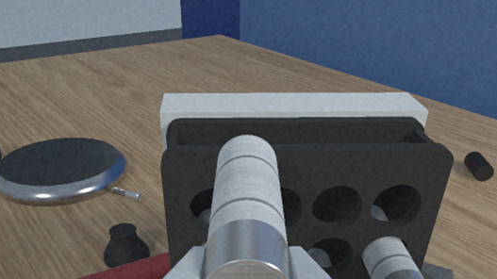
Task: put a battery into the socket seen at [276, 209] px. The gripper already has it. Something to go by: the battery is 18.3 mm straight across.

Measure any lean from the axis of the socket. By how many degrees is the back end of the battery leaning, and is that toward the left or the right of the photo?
3.8°, toward the left.
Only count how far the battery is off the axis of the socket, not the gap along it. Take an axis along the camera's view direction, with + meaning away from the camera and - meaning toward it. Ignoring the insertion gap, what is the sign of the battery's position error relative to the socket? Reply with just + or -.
-
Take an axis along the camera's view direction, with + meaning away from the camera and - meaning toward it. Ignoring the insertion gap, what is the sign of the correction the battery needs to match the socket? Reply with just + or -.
+
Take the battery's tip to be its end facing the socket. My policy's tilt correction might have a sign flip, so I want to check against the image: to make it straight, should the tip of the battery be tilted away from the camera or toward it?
The tip should be tilted toward the camera.
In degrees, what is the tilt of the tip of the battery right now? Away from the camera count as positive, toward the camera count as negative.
+2.0°
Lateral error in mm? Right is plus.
-6.6 mm
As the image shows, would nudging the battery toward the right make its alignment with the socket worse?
No
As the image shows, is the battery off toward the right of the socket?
No
